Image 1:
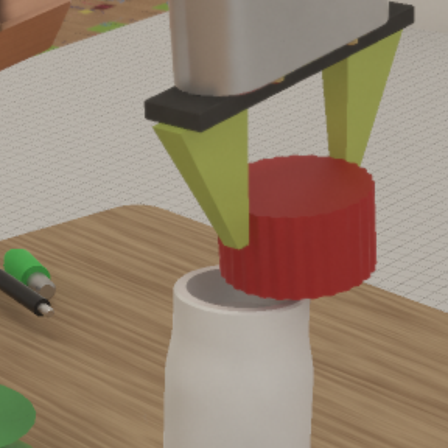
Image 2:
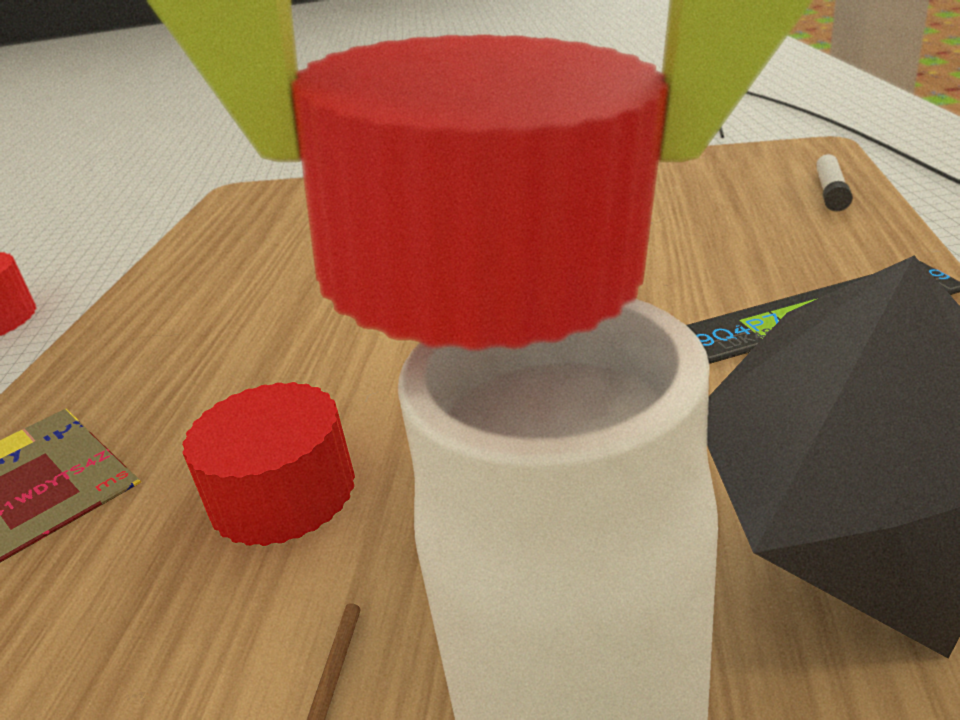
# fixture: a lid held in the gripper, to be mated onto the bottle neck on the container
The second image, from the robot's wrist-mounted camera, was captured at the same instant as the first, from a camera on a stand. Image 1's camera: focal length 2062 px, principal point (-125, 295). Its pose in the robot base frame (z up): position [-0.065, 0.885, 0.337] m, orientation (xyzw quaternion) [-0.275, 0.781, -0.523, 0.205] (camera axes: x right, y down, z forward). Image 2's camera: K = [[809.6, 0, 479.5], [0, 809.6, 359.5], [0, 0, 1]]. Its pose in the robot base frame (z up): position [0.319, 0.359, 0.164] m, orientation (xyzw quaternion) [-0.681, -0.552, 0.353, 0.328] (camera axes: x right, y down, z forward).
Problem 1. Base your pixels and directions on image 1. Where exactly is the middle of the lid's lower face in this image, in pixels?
(297, 265)
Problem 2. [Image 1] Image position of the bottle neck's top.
(241, 287)
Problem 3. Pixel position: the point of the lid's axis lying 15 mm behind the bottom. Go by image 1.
(295, 220)
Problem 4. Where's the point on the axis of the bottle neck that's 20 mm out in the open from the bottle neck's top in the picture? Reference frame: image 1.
(243, 225)
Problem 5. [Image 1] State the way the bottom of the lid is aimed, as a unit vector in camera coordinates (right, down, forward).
[0.13, 0.89, 0.43]
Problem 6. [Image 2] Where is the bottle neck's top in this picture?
(549, 360)
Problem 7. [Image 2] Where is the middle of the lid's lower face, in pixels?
(480, 263)
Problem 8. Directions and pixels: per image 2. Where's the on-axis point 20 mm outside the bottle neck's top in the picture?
(537, 220)
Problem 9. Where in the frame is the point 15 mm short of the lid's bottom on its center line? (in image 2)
(480, 161)
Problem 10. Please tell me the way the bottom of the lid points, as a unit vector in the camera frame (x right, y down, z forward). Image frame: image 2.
[0.00, 0.84, 0.55]
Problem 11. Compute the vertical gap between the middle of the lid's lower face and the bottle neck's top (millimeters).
8
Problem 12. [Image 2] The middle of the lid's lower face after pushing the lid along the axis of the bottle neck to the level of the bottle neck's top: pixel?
(486, 314)
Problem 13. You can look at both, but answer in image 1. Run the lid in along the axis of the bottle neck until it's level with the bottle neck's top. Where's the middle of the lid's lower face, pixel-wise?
(296, 291)
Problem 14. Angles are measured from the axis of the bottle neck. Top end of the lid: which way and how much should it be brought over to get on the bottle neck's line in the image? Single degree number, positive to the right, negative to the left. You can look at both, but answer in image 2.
-7°
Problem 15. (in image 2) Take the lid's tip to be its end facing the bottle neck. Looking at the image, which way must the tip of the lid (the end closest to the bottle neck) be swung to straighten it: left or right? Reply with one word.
right
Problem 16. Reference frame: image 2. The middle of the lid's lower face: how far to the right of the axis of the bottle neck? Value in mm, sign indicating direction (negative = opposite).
-8
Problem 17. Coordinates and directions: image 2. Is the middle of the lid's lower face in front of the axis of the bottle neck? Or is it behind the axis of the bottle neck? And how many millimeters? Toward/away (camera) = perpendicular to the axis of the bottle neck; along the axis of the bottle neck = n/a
14 mm behind
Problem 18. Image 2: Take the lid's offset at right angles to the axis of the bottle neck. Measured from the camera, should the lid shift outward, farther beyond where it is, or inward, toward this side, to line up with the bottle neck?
Inward
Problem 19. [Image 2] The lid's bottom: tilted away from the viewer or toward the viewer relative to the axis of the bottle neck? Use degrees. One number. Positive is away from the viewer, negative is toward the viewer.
1
